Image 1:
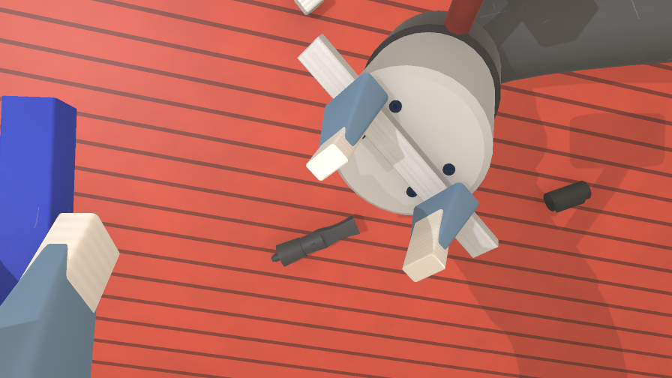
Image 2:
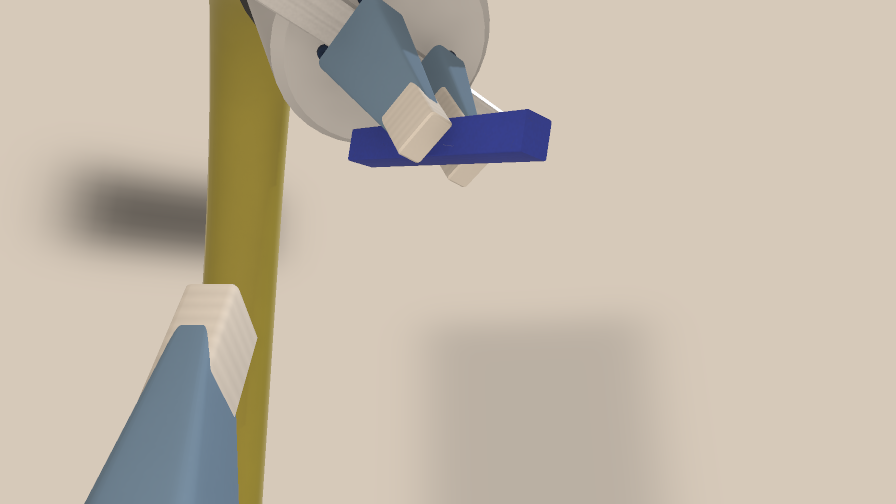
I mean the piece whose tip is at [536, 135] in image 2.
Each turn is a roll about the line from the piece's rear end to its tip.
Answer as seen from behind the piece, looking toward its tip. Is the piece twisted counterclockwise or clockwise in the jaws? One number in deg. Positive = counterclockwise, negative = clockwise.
-8
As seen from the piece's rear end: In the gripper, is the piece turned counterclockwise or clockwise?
Clockwise
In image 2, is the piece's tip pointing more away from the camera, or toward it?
Toward
